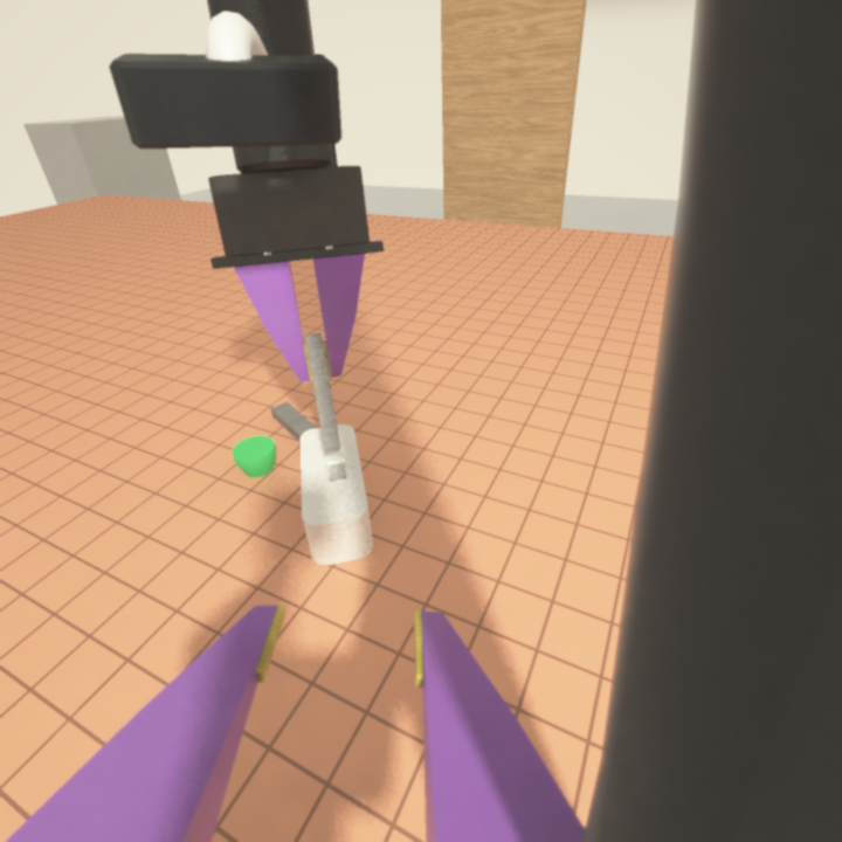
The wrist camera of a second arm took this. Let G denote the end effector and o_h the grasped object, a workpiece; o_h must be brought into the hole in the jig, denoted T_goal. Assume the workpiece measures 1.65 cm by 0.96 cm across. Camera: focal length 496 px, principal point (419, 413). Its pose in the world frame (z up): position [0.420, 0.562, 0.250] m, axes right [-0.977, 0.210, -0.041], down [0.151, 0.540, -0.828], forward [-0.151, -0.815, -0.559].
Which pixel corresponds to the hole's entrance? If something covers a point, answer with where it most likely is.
(336, 470)
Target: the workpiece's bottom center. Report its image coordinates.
(333, 449)
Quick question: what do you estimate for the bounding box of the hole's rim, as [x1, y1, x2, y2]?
[327, 460, 346, 480]
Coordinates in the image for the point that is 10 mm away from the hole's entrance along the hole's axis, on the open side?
(334, 458)
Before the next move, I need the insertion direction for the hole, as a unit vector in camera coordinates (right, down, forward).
[0.04, 0.83, 0.56]
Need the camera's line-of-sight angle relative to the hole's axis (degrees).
51°
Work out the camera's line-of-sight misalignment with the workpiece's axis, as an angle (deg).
85°
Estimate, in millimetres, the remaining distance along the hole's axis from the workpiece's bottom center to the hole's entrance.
20 mm
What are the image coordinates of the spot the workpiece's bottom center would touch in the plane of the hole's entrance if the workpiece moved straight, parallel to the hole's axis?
(337, 473)
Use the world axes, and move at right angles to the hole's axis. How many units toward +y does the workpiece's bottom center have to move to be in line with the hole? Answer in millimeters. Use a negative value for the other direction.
-4
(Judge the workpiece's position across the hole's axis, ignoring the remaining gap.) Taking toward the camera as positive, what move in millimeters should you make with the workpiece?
-4 mm
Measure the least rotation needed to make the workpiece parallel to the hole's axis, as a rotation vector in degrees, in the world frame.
[-32, -1, 0]
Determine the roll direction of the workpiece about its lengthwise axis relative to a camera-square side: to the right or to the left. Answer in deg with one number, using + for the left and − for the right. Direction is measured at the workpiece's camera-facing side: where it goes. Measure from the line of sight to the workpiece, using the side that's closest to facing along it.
2
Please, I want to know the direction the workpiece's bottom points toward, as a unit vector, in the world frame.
[-0.01, 0.53, -0.85]
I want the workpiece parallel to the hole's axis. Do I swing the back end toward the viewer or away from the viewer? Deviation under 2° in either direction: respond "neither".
toward
